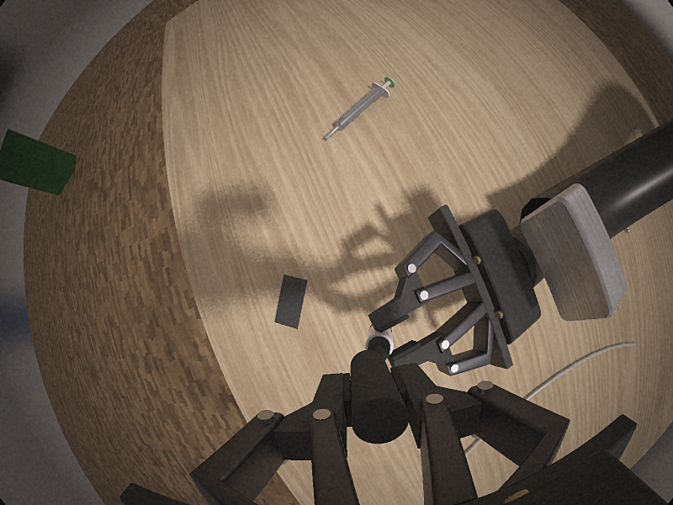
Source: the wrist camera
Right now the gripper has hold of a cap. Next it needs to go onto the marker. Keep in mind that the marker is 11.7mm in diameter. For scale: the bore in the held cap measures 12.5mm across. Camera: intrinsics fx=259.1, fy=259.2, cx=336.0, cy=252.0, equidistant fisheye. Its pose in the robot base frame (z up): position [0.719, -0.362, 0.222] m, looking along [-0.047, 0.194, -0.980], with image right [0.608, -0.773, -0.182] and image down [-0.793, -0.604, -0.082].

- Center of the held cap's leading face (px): (367,366)
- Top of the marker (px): (378,356)
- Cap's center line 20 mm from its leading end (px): (372,385)
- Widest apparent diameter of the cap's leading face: 35 px
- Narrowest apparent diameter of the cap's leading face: 32 px
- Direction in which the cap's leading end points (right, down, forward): [0.04, 0.09, 0.99]
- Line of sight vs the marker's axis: 18.1°
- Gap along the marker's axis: 11.8 mm
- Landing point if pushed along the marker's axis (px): (369,357)
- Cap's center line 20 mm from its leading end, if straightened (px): (363,385)
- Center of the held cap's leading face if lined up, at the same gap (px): (377,365)
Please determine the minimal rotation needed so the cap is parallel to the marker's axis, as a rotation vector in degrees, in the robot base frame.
[-6, -6, 0]
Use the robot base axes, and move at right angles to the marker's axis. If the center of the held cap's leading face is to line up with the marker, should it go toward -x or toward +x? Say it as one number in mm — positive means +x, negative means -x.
+2.7
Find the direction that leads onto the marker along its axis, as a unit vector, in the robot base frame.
[0.00, 0.00, -1.00]
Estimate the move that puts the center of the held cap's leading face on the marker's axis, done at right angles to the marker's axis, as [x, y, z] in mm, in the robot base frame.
[2.7, -2.7, 0.0]
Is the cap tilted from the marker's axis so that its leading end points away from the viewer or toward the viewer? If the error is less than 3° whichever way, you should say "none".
none
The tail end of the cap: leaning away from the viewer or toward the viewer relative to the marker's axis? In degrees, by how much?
1.5° toward
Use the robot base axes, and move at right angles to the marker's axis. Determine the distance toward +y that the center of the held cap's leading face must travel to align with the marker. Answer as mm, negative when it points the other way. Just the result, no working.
-2.7
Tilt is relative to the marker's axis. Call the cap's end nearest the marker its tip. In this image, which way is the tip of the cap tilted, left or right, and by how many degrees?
Left, 8.0 degrees
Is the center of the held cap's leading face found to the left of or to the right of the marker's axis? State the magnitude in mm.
3.8 mm left
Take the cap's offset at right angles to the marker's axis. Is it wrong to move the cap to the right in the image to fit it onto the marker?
No
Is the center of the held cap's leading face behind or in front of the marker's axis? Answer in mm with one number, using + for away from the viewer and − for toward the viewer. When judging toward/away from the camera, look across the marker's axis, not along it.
+0.9
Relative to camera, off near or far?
Far
